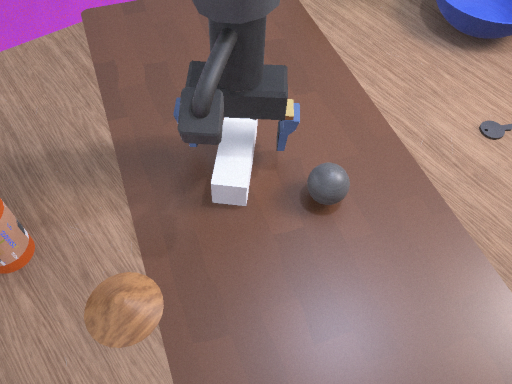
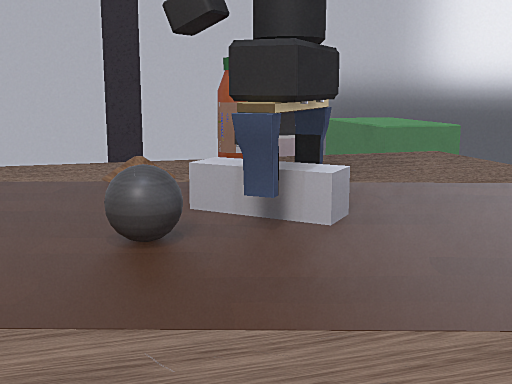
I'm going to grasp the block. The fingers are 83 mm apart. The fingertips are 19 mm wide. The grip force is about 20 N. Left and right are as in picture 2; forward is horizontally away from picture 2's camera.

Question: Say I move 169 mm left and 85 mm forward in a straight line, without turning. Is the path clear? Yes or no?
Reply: Yes
